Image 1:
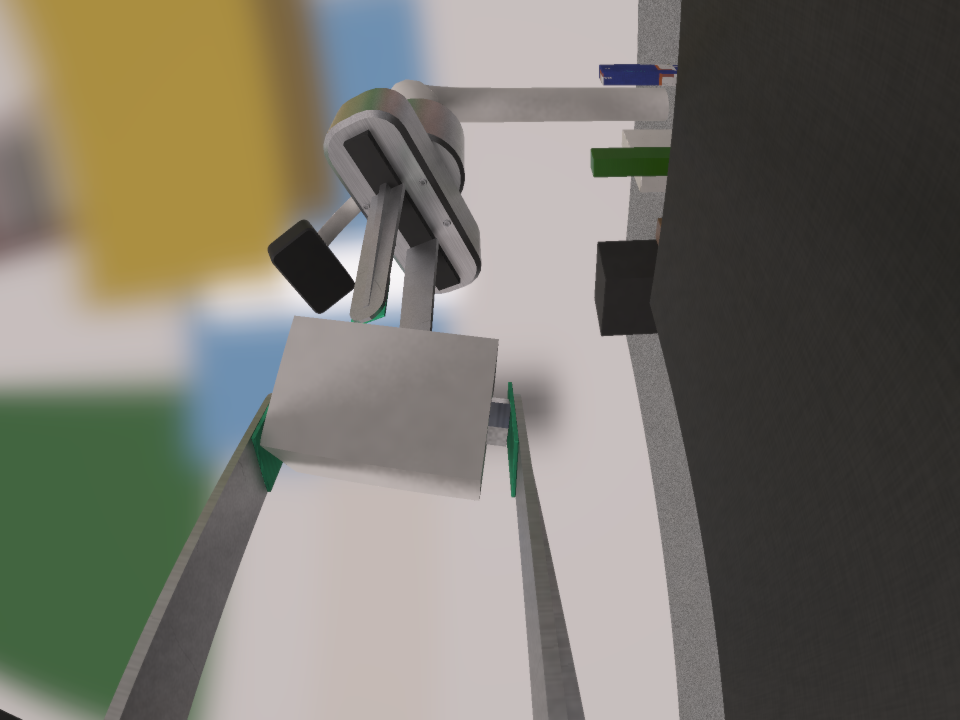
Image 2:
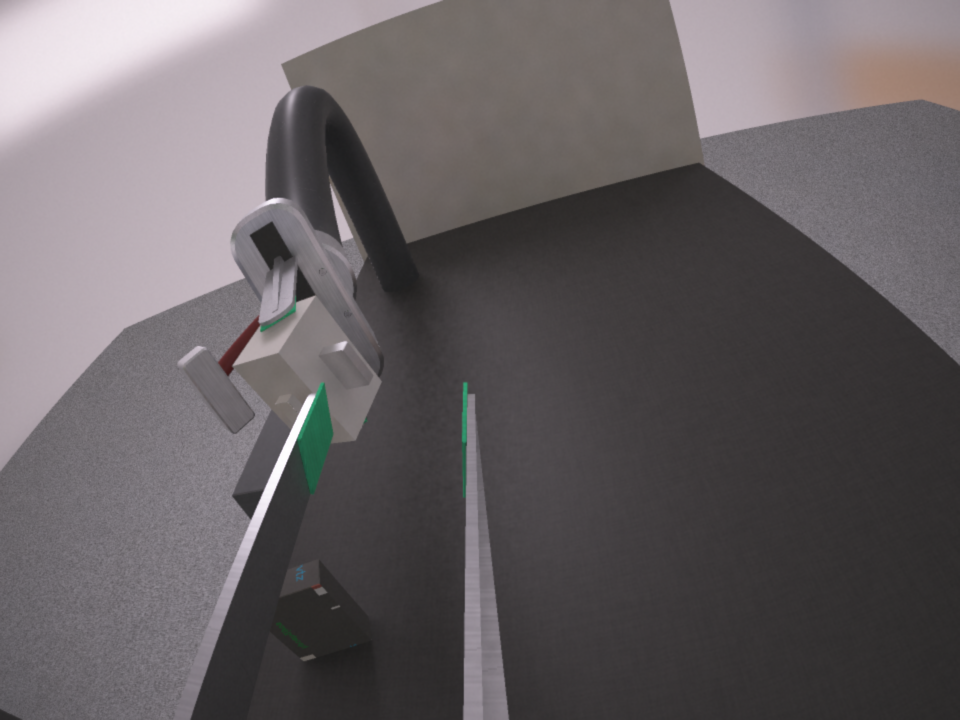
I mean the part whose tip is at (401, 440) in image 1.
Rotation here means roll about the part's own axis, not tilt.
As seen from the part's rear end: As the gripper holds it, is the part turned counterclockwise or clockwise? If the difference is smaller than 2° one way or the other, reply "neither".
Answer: clockwise
